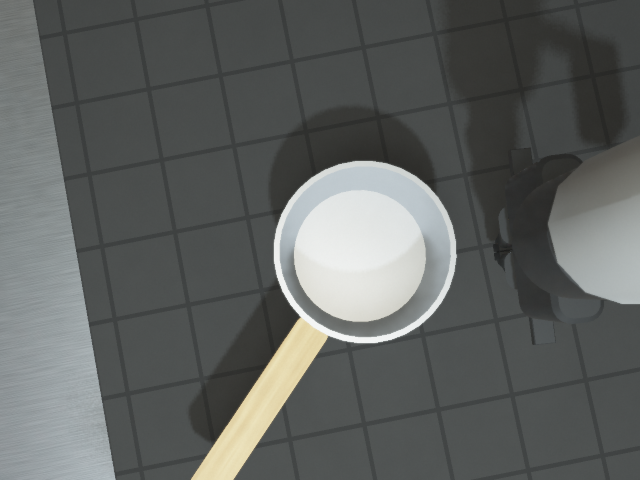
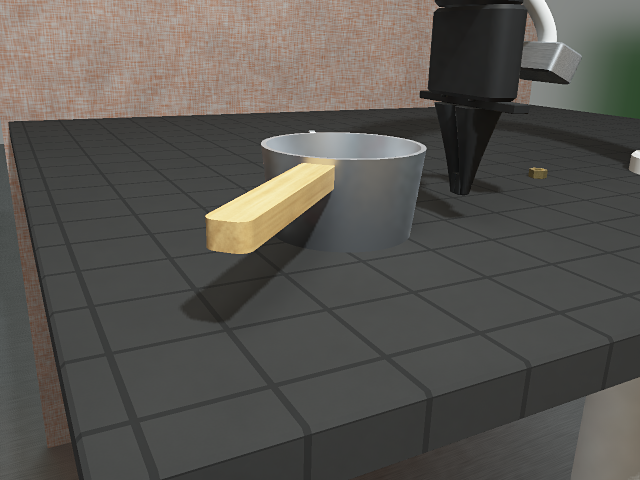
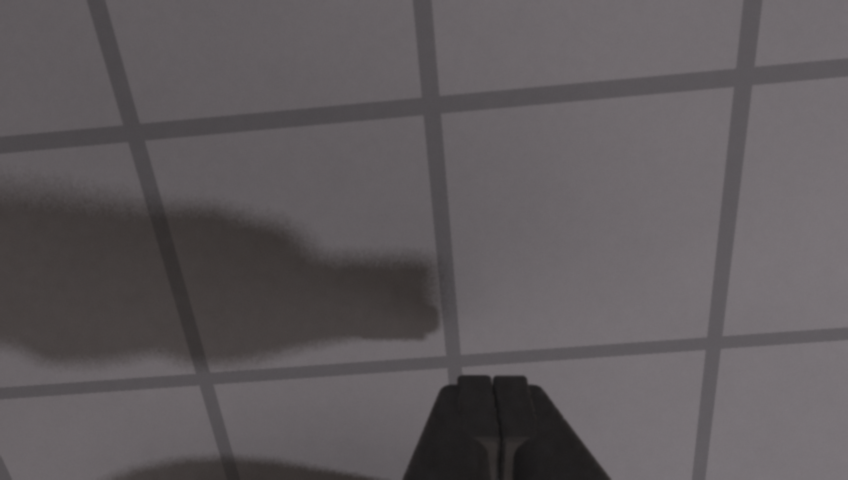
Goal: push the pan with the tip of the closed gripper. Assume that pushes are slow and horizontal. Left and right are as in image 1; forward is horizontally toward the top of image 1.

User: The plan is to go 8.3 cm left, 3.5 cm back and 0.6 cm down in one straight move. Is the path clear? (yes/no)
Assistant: no
